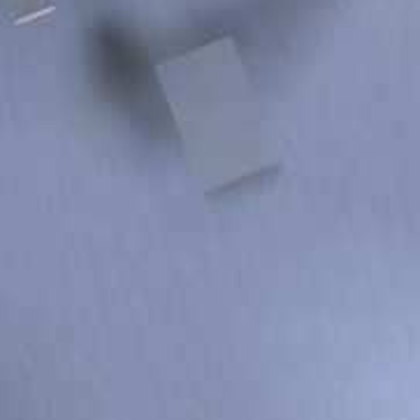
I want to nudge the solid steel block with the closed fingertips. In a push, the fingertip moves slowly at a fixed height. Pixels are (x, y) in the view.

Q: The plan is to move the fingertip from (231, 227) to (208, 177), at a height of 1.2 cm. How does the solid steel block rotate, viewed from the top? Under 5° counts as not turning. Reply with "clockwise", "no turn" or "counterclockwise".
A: clockwise
